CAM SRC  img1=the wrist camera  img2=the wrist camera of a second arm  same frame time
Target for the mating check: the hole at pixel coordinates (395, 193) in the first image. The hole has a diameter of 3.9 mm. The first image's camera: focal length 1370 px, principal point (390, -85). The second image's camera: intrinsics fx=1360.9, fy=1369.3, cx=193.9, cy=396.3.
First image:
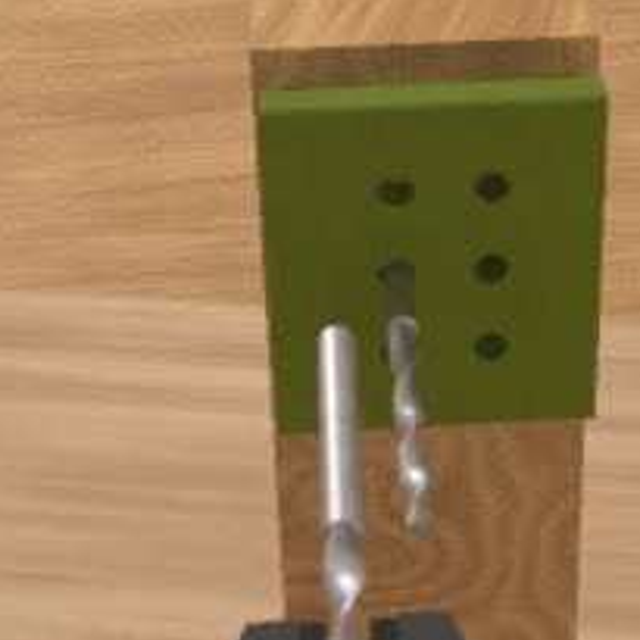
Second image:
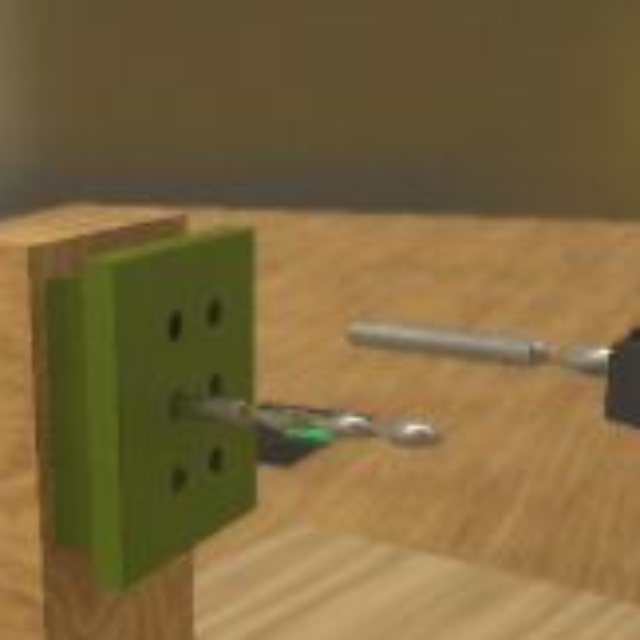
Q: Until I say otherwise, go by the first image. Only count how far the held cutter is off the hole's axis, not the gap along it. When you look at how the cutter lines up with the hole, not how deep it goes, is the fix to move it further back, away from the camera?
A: Yes
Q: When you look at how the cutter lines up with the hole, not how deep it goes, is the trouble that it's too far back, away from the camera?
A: No
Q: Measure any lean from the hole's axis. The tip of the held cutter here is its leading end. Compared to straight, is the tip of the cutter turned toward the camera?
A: Yes
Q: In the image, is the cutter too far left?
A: Yes
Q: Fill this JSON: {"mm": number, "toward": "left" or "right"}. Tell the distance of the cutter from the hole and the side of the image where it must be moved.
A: {"mm": 7, "toward": "right"}
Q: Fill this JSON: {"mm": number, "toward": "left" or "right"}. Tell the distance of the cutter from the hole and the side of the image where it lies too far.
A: {"mm": 7, "toward": "left"}
